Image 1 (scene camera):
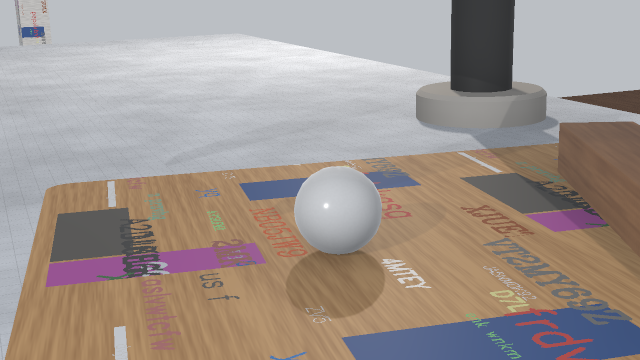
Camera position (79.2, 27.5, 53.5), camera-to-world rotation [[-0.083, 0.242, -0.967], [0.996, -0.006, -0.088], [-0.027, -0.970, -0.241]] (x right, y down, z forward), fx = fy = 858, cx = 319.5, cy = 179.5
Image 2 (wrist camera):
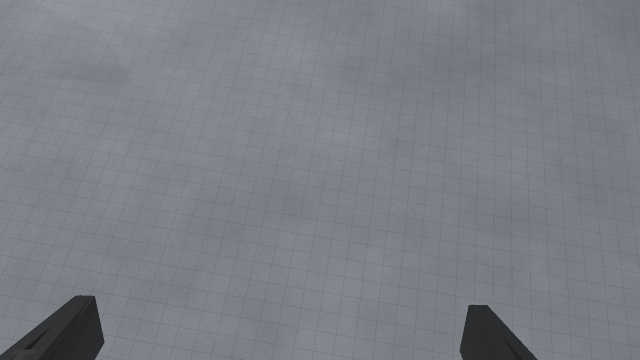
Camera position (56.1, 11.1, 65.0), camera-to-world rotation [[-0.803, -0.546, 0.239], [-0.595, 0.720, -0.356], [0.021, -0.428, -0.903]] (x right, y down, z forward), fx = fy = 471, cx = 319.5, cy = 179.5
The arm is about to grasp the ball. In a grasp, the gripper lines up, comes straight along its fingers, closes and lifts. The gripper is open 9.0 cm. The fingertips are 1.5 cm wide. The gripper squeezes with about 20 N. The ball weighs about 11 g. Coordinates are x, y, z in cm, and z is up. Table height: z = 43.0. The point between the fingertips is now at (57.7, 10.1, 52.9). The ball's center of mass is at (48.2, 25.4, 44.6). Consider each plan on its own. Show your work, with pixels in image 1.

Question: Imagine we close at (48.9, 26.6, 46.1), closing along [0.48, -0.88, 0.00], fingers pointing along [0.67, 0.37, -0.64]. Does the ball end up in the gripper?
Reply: Open fingertips: (252, 193) and (474, 163)
Their height above the table: 3.1 cm
Way in: clear.
The fingers overlap it by 1.2 cm from their tips.
They meet a corner or a slope.
That's too steep for friction to hold.
Answer: No

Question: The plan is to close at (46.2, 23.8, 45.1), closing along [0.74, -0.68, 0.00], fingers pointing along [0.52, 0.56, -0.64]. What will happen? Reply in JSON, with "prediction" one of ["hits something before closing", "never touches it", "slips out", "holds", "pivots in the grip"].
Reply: Open fingertips: (207, 207) and (378, 164)
Their height above the table: 2.1 cm
Way in: clear.
Between the pads: nothing. They close 0.7 cm short of it.
Answer: {"prediction": "never touches it"}
